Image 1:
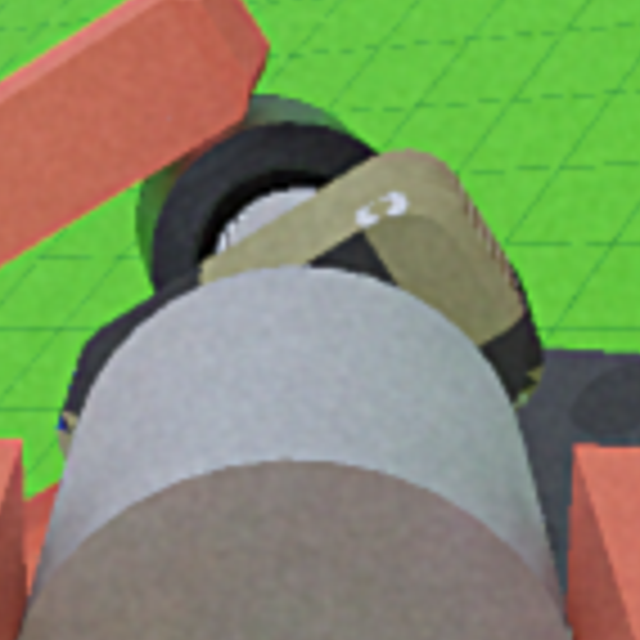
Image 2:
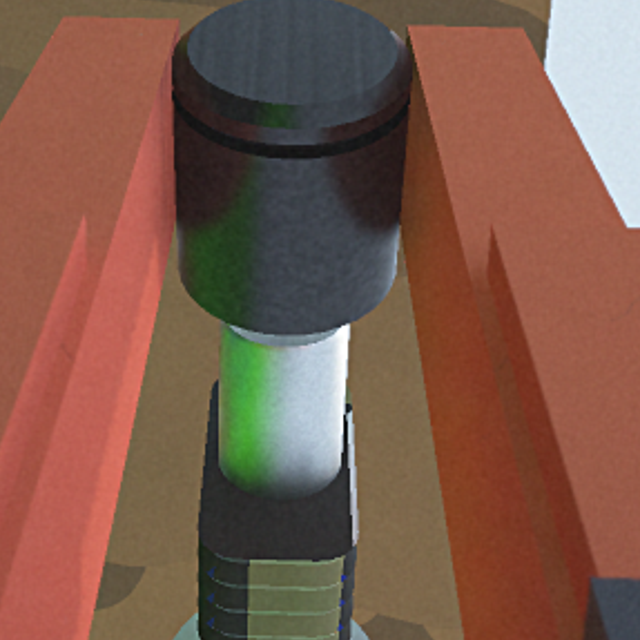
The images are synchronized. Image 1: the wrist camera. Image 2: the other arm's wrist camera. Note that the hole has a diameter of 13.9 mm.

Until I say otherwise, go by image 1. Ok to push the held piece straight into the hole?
Not yet. Tilt the held piece's back end 6° right and 5° up in the image, pivoting on its leading end. Then slide it straight in.

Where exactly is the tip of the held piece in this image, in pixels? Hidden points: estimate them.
(301, 276)

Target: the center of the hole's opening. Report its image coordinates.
(290, 262)

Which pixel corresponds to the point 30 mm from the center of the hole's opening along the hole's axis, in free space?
(338, 332)

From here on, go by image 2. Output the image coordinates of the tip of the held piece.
(284, 309)

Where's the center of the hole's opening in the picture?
(286, 259)

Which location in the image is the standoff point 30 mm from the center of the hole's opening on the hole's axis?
(281, 471)

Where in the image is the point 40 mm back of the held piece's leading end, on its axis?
(274, 607)

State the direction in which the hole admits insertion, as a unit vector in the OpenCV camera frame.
[0.02, -0.84, -0.54]

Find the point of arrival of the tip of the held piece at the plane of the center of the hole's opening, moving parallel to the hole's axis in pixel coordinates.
(286, 258)

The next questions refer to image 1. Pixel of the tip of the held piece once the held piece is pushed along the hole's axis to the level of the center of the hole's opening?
(291, 262)
